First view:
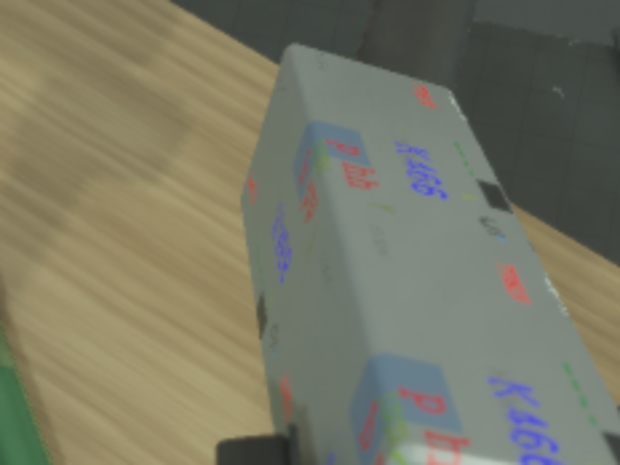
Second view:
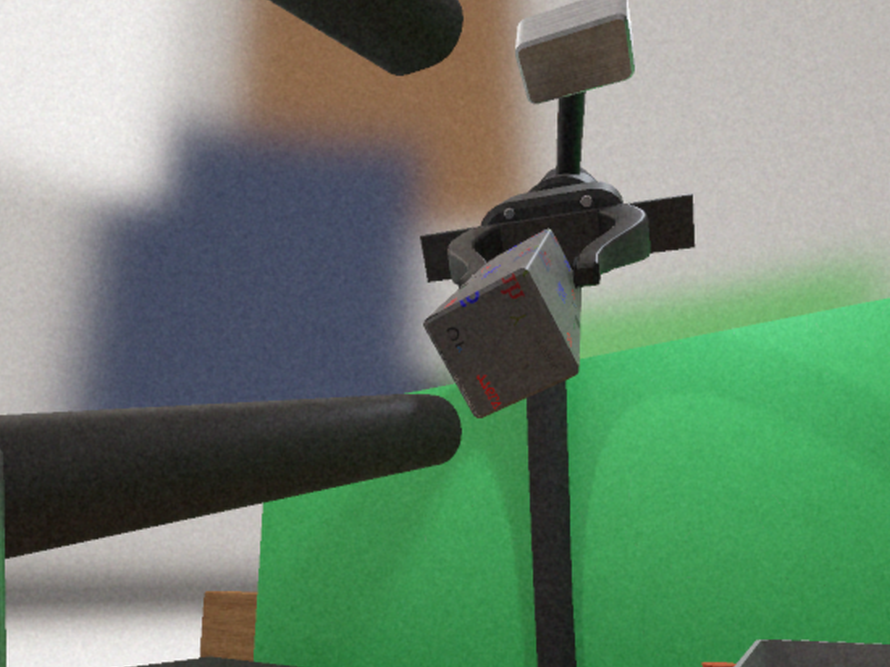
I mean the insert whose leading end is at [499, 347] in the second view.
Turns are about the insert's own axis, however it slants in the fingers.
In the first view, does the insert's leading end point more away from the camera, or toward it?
Away

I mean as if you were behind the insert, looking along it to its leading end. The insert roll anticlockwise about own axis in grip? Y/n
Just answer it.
No
